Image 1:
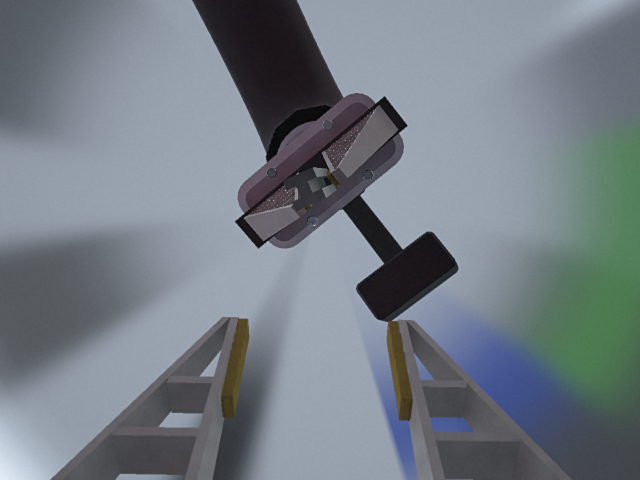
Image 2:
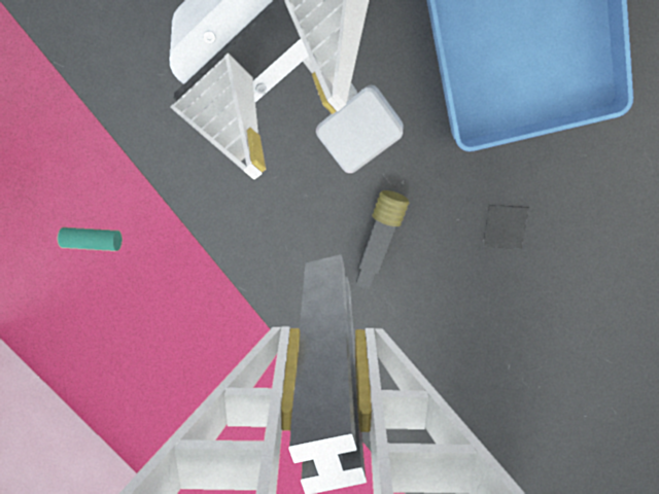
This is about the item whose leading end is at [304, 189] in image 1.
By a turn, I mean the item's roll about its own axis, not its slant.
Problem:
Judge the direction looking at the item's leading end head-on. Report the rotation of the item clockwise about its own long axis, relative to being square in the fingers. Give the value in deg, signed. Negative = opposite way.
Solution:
15

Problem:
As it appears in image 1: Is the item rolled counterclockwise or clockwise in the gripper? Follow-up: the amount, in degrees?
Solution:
Clockwise, 15°

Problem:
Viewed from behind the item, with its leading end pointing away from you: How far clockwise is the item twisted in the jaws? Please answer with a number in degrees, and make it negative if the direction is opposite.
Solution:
-15

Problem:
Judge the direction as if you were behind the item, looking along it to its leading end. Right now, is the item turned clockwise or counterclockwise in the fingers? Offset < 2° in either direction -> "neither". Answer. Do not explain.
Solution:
Counterclockwise
